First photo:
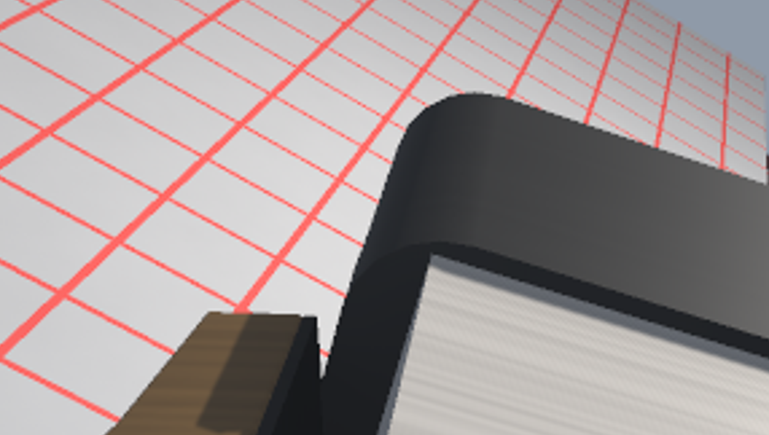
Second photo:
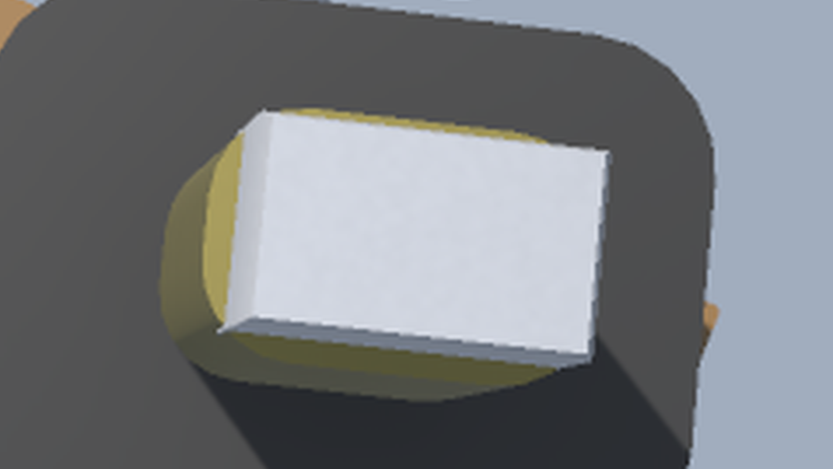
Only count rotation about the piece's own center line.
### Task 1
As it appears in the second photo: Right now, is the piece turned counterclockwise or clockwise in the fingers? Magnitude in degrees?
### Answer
counterclockwise, 17°
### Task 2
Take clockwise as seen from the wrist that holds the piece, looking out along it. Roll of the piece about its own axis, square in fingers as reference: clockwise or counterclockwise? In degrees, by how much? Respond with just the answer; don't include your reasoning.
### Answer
clockwise, 17°
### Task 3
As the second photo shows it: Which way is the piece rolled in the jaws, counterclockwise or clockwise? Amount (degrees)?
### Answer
counterclockwise, 17°
